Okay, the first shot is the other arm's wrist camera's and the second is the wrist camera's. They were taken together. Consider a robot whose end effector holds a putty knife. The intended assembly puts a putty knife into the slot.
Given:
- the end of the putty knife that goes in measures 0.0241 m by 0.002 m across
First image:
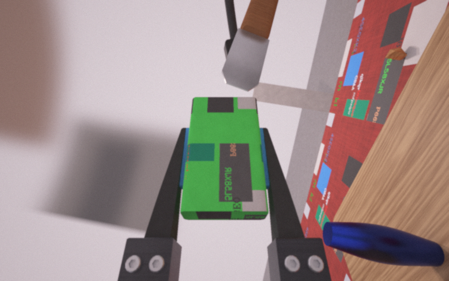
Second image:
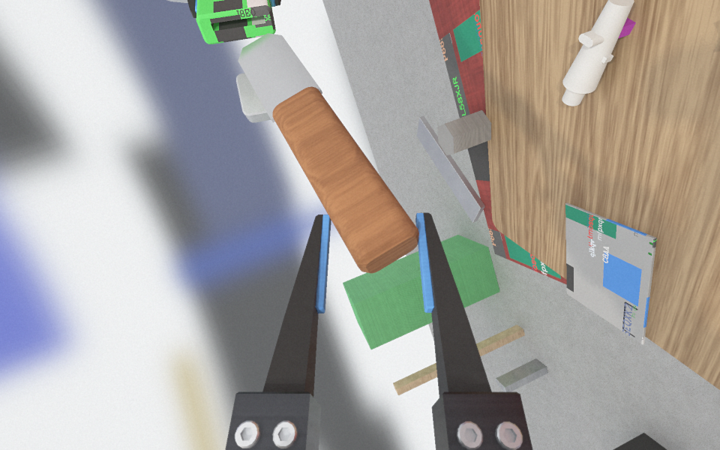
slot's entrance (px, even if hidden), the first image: [226, 105]
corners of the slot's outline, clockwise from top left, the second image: [210, 23], [263, 15], [265, 23], [213, 31]
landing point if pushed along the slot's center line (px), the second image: [254, 29]
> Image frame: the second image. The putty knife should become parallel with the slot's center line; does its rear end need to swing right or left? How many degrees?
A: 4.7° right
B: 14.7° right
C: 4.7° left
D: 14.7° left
D
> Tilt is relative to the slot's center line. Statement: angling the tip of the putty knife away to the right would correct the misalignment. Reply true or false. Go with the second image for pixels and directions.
true
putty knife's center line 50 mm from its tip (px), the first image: [252, 37]
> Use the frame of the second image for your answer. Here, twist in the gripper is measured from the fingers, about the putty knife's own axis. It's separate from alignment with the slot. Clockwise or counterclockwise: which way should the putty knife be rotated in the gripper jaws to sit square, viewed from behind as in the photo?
Clockwise
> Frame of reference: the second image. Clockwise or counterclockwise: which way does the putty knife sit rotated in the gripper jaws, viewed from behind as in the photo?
Counterclockwise
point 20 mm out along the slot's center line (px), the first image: [226, 82]
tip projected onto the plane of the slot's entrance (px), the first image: [237, 101]
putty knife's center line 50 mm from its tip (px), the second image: [294, 101]
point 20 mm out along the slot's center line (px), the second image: [240, 45]
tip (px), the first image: [237, 87]
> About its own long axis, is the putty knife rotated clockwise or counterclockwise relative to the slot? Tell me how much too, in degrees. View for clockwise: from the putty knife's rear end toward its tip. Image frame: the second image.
counterclockwise, 13.5°
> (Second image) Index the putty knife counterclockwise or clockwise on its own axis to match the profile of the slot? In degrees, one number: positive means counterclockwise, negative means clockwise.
-13.5
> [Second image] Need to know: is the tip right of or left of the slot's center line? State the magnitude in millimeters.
right, 7.2 mm
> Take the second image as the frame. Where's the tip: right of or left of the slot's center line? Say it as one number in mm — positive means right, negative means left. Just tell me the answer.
7.2
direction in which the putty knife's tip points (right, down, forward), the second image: [-0.46, -0.75, 0.48]
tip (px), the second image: [255, 41]
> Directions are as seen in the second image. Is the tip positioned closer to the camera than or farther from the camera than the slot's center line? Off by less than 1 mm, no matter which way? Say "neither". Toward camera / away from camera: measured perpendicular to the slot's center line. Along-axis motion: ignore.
farther
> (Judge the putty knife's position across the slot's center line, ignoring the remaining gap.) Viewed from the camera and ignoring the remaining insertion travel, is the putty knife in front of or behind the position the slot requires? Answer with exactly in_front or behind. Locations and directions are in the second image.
behind
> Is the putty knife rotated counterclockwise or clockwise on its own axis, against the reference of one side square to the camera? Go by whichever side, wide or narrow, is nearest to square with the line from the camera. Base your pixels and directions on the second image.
clockwise
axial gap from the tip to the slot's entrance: 11.3 mm
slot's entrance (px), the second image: [238, 23]
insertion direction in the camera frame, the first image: [0.00, 0.84, -0.55]
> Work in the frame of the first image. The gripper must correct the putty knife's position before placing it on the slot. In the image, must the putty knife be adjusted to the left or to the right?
To the left
